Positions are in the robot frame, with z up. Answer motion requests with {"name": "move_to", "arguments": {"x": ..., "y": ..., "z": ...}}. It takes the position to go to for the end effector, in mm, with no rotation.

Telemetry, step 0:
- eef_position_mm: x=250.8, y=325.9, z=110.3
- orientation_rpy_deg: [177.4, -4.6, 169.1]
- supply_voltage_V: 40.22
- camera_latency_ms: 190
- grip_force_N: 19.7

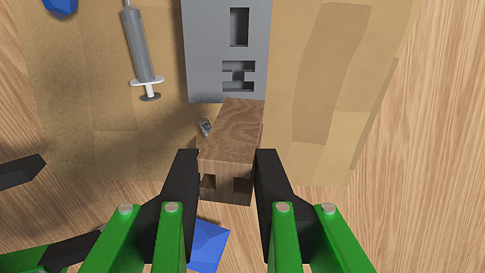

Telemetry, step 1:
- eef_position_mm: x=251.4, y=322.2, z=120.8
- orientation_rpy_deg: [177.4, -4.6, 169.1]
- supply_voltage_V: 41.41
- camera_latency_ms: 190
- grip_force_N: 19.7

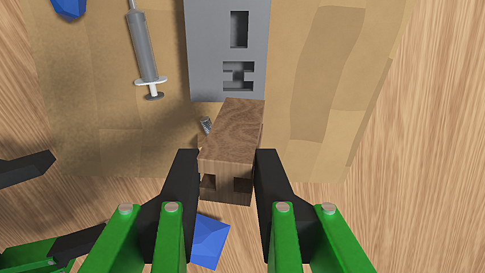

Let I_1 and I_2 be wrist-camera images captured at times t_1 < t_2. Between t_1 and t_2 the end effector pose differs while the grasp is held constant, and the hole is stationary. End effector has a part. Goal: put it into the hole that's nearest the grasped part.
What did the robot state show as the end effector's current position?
x=251.4, y=322.2, z=120.8
